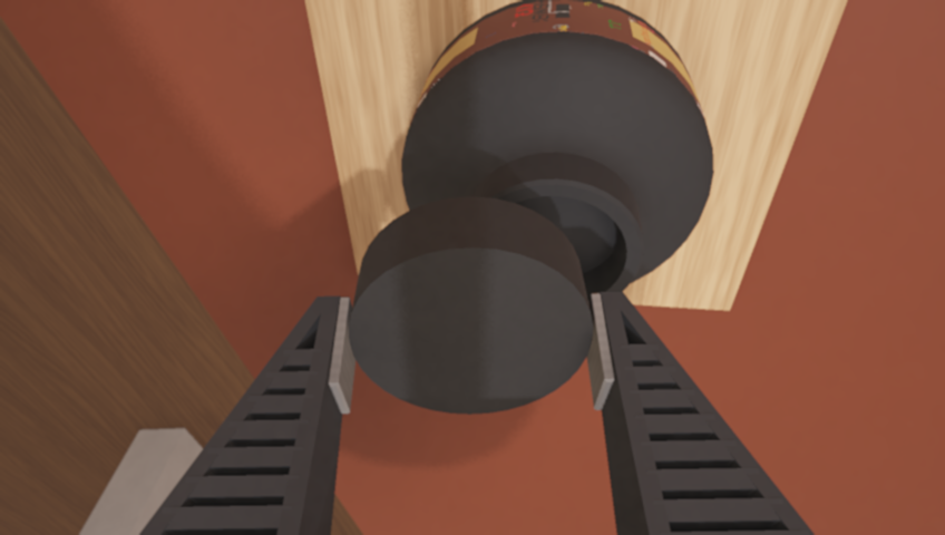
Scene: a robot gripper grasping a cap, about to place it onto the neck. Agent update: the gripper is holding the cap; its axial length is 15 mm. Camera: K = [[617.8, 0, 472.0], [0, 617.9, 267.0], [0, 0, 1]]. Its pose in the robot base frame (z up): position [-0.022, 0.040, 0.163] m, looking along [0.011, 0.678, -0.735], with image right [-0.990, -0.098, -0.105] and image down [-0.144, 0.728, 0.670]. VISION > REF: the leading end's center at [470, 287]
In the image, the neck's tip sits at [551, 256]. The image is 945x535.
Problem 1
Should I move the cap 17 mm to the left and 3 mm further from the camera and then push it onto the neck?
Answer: No. That move goes the wrong way. Swing the cap's tail end 7° to the left, pivoting on its leading end. Shift the cap 17 mm to the right and 3 mm further from the camera. Then guide it straight on.

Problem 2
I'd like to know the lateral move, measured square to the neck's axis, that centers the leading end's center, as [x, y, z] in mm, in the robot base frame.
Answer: [-16.9, 2.1, 0.0]

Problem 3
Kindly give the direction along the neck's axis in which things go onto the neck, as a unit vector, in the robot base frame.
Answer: [0.00, 0.00, -1.00]

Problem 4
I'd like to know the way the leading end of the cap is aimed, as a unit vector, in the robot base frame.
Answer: [0.11, 0.03, -0.99]

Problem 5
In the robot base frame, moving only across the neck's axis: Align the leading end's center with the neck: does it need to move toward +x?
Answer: no
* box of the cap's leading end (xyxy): [359, 196, 581, 359]
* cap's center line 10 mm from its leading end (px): [470, 322]
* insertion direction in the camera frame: [0.11, -0.67, 0.73]
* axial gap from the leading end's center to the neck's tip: 16 mm
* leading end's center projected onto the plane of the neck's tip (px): [477, 238]
